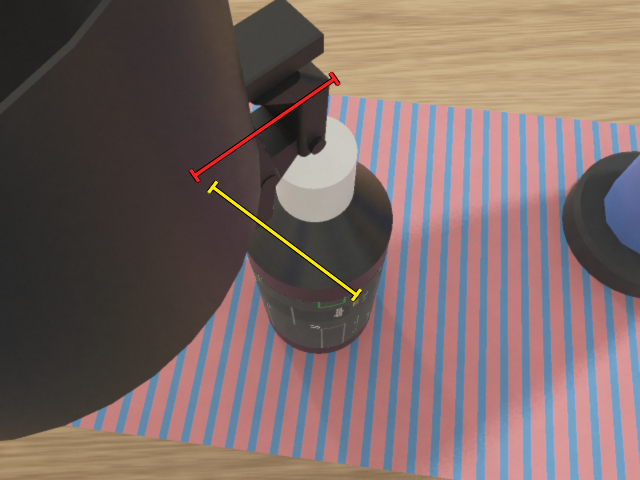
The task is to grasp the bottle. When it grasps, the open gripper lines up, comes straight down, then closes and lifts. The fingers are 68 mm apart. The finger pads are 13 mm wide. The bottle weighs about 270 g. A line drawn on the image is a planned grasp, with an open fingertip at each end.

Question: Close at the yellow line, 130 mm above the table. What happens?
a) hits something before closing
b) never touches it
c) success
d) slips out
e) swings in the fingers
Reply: d
